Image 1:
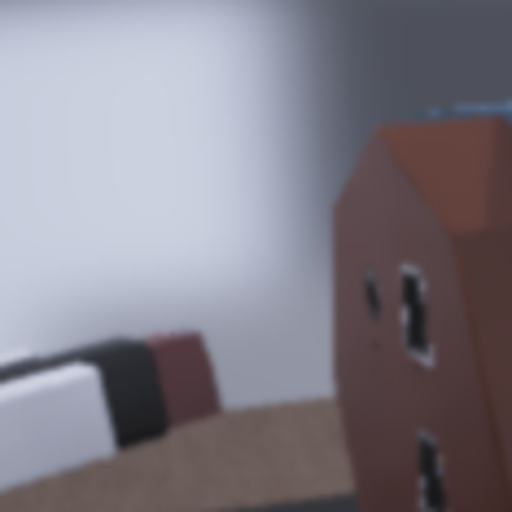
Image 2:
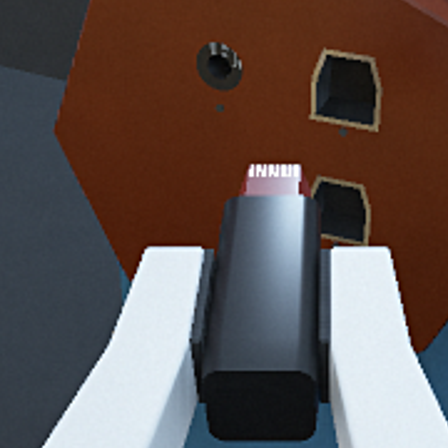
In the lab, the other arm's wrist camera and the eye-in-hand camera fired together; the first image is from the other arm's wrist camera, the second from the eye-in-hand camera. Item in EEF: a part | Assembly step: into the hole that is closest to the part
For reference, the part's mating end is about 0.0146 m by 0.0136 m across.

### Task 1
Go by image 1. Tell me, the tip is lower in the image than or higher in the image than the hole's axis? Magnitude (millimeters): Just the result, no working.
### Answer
Lower, 4.8 mm
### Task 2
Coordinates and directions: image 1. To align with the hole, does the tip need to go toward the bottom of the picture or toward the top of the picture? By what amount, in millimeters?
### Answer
Up, 4.8 mm
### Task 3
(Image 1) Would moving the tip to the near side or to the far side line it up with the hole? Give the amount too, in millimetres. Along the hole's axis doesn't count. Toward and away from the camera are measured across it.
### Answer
Near side, 2.0 mm
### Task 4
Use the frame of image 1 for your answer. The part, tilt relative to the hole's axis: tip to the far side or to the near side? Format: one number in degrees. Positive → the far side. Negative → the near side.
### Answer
17
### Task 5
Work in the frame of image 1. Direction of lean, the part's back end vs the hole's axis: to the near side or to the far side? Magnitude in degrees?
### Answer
Near side, 17°
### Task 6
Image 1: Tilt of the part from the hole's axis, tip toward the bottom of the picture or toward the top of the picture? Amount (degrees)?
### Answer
Up, 8°
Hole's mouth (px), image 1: (414, 313)
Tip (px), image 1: (198, 369)
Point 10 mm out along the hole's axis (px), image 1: (362, 320)
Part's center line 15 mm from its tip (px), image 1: (124, 390)
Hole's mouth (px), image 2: (346, 90)
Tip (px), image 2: (276, 196)
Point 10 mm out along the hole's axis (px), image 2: (332, 107)
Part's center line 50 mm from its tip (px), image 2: (261, 392)
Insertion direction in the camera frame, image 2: [0.31, -0.55, 0.77]
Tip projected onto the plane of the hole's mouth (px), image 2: (340, 110)
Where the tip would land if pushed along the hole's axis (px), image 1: (415, 339)
